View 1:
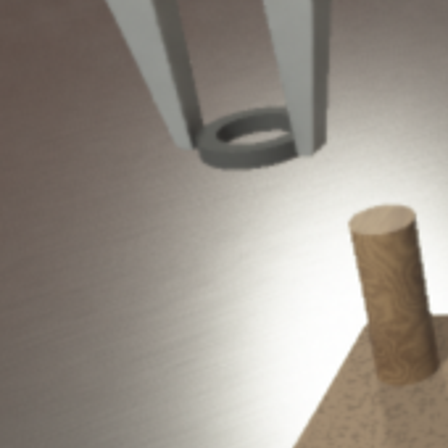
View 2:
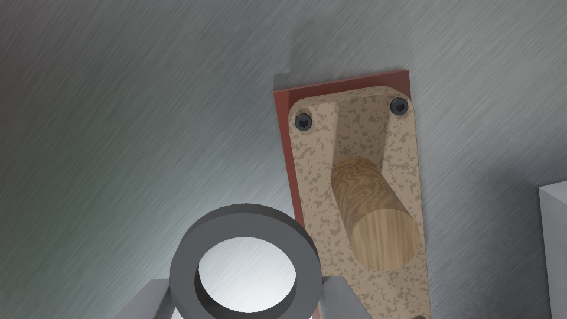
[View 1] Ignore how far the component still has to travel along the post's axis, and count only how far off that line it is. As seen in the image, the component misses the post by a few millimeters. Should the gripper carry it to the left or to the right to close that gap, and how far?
To the right, 27.3 mm
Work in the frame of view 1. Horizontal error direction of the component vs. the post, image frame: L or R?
L
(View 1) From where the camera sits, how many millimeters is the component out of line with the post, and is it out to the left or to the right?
27.3 mm, to the left
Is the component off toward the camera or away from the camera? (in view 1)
away from the camera
